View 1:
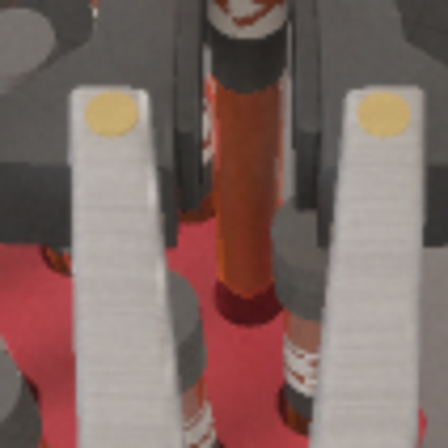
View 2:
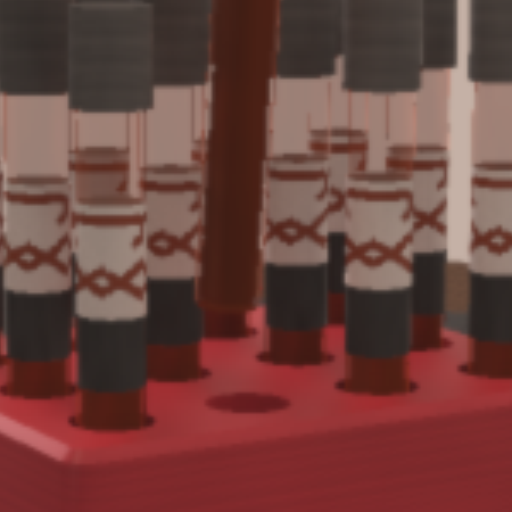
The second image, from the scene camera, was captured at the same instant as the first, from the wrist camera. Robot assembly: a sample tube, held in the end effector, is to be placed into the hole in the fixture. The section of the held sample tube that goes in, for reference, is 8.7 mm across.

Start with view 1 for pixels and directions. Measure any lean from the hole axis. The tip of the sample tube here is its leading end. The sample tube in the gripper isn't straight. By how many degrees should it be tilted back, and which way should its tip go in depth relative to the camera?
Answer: 2.8°, tip away from the camera
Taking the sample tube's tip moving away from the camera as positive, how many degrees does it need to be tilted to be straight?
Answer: 2.8°
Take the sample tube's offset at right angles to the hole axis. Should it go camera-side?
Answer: No.
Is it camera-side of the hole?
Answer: Yes.
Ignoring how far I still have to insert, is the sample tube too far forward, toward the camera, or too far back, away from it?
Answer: It's too far forward.
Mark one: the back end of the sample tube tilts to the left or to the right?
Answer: right
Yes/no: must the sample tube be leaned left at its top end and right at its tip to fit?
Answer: yes
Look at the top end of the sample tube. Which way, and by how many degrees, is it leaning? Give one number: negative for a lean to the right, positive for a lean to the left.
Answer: -2.4°
